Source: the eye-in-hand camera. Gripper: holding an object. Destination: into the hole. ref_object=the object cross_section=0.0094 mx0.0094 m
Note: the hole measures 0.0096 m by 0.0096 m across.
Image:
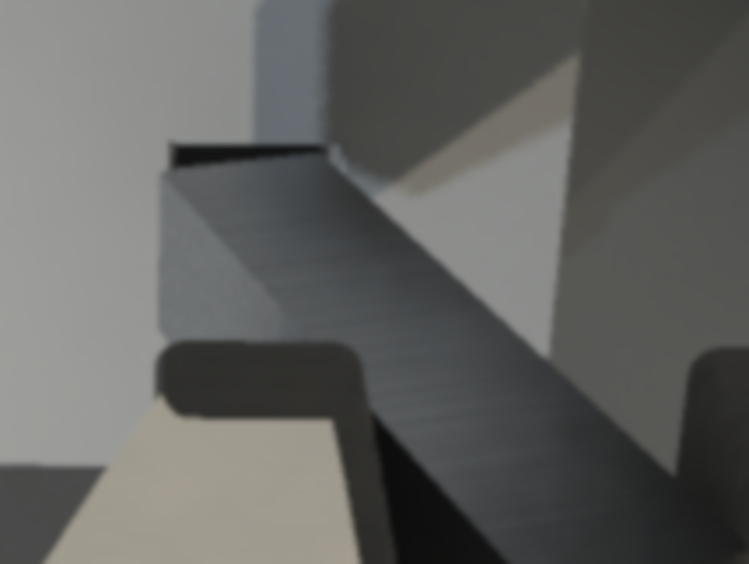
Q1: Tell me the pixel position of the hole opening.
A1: x=255, y=222

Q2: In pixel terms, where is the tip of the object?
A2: x=239, y=241

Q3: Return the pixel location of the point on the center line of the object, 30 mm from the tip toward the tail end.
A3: x=475, y=501

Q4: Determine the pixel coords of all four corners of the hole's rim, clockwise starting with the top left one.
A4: x=174, y=144, x=341, y=146, x=333, y=297, x=171, y=295

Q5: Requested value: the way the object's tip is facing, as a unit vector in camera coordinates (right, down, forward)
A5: [-0.31, -0.41, 0.86]

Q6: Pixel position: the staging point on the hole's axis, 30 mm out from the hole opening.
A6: x=276, y=480

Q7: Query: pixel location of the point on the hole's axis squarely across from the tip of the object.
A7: x=259, y=273

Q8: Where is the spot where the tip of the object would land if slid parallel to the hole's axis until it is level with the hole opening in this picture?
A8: x=235, y=191

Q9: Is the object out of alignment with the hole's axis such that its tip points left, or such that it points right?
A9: Left

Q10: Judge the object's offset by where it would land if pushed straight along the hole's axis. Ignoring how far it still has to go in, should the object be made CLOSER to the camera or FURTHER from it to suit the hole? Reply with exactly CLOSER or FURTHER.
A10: FURTHER

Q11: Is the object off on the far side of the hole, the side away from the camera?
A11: No

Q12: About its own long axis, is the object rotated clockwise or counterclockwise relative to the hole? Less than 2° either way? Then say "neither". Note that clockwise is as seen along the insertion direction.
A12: neither
